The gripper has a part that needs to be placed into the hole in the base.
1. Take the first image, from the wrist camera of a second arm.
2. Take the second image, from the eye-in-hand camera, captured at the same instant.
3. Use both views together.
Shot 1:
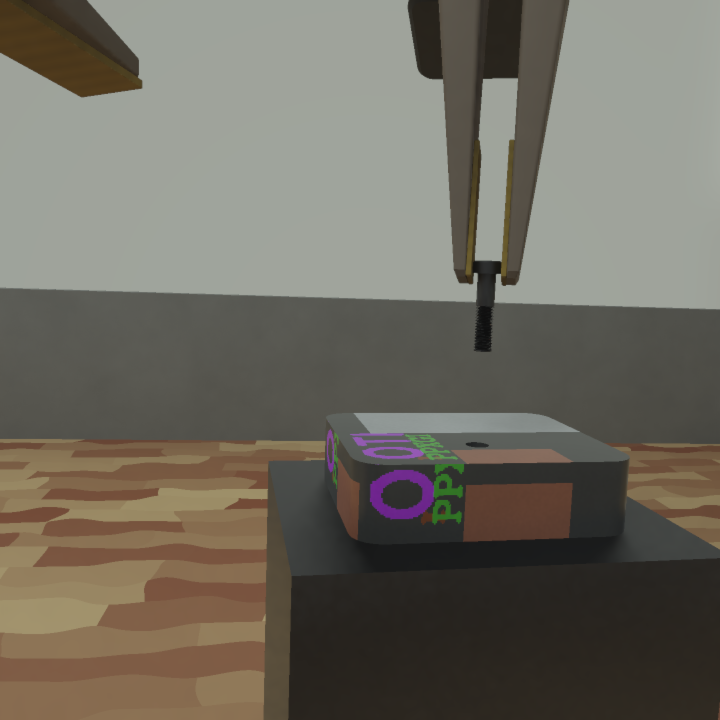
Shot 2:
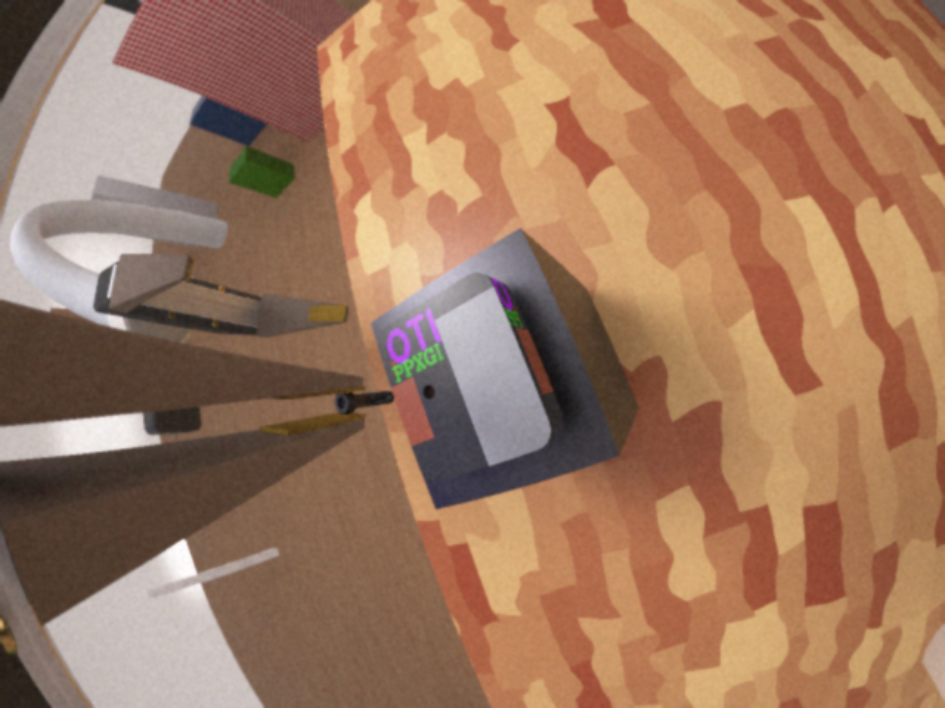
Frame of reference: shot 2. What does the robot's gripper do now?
It's lined up and straight, so slide it straight in.
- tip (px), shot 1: (482, 351)
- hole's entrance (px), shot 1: (477, 444)
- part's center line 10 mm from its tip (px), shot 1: (485, 304)
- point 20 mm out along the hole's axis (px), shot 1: (482, 353)
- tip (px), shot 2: (389, 397)
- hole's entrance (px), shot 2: (428, 392)
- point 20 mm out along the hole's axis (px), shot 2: (390, 396)
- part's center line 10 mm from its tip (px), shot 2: (365, 400)
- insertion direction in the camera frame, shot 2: [0.47, 0.01, 0.88]
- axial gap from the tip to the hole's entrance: 20.5 mm
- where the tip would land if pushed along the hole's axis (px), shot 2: (429, 392)
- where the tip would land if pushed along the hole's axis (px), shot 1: (477, 444)
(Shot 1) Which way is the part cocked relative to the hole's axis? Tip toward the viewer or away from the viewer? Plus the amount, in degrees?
0.2° away
